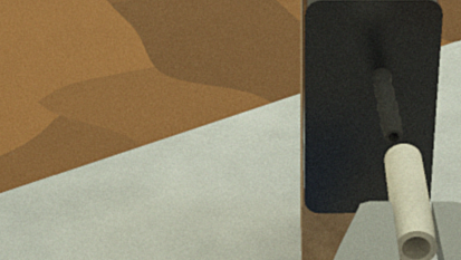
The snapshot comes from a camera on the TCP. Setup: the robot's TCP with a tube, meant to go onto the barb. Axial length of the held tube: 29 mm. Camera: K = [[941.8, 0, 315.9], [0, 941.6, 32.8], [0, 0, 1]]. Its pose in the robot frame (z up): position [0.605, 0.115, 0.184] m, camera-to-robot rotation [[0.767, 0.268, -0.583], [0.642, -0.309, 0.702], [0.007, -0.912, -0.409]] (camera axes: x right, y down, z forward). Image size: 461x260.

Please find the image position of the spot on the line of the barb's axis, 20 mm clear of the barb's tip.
(404, 189)
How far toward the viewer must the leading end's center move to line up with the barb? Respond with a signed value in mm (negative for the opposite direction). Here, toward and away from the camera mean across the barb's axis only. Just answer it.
+1.6
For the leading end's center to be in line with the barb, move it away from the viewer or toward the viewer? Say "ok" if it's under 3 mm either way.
ok
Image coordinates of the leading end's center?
(402, 158)
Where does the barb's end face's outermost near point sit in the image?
(392, 130)
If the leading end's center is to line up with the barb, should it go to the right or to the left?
Left
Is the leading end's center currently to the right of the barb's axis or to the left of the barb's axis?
Right
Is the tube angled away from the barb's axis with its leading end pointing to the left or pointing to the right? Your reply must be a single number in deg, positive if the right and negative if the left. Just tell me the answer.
+2
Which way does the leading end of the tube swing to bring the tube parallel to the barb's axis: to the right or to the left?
Left
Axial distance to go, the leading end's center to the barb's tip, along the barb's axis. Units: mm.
6.5 mm
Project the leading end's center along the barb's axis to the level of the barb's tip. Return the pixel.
(399, 142)
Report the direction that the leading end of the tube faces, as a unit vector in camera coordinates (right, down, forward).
[0.00, -0.43, 0.90]
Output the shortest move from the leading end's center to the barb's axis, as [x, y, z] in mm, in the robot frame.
[-0.9, -0.8, 1.4]
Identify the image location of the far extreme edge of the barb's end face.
(395, 144)
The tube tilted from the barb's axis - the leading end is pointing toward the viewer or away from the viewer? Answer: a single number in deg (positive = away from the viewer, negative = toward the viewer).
-1
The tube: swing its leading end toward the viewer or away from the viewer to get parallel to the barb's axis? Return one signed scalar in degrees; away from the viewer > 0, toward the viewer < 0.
+1
